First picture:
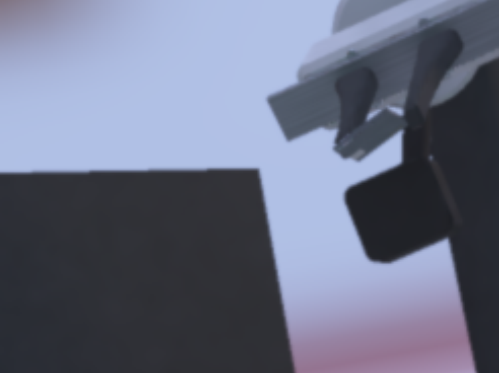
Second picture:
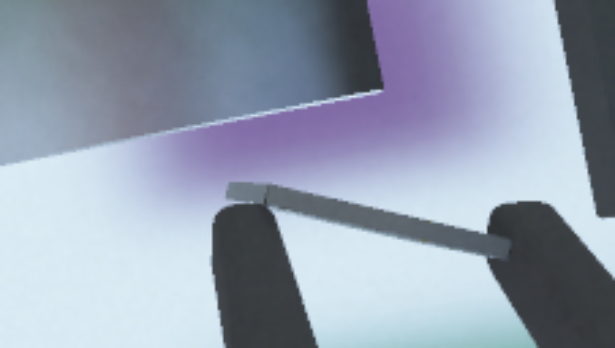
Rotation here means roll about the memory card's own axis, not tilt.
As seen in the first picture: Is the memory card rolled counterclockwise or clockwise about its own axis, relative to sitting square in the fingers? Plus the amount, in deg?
13° counterclockwise
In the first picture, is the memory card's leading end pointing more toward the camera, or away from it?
toward
